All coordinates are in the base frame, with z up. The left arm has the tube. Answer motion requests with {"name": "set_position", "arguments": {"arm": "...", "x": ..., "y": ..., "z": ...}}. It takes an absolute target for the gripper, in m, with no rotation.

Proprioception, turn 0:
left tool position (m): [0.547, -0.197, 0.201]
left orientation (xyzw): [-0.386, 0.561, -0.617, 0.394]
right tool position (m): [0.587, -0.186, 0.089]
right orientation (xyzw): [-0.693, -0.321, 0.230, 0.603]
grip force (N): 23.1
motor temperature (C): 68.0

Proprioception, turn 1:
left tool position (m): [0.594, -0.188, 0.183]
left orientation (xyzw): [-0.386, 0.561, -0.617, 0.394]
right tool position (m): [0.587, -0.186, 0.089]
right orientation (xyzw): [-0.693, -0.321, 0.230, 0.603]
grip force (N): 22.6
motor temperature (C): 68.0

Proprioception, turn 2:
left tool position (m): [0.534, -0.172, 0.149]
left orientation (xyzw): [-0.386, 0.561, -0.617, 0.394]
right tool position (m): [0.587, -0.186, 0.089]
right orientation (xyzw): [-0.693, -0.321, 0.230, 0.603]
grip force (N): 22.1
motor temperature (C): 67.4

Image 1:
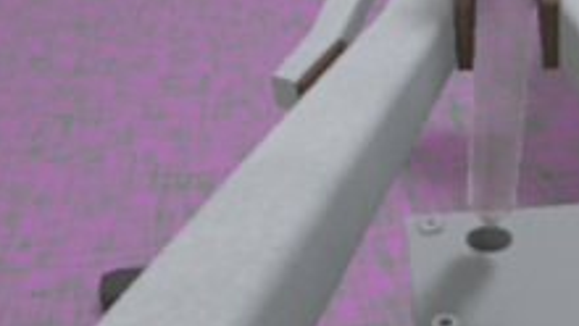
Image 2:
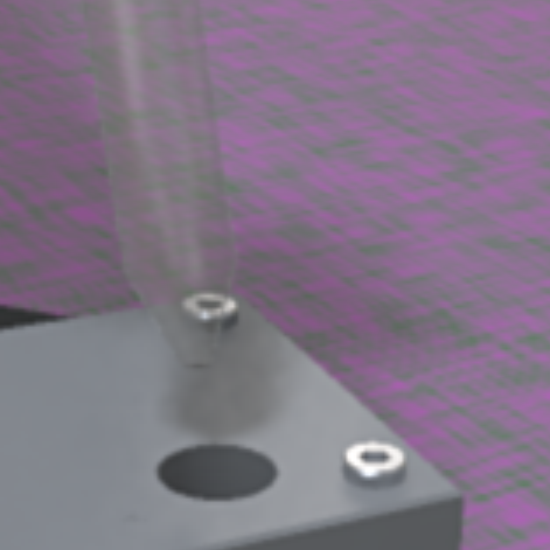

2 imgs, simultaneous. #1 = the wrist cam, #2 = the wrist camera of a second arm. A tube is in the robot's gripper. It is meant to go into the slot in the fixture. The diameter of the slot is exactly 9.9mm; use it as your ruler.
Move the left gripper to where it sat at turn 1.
{"name": "set_position", "arguments": {"arm": "left", "x": 0.594, "y": -0.188, "z": 0.183}}
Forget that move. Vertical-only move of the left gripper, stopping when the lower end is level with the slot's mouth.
{"name": "set_position", "arguments": {"arm": "left", "x": 0.534, "y": -0.172, "z": 0.142}}
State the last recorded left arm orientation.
[-0.386, 0.561, -0.617, 0.394]
